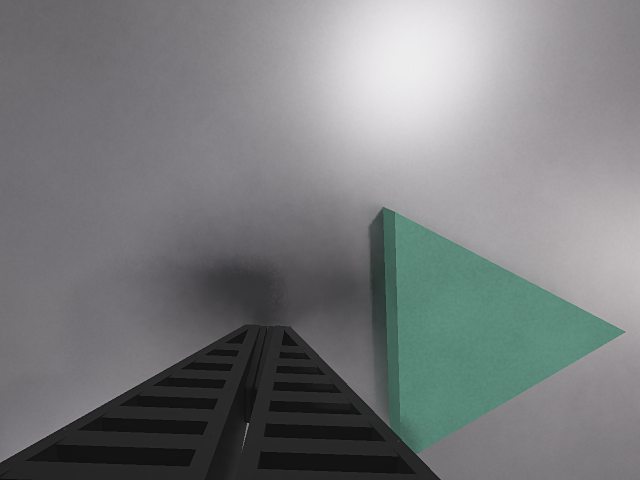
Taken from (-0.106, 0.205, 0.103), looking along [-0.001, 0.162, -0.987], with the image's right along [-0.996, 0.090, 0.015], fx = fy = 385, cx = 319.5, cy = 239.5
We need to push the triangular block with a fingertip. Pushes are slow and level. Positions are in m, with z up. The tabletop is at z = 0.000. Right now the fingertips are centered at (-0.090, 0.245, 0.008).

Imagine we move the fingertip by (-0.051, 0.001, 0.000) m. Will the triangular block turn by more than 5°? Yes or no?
No
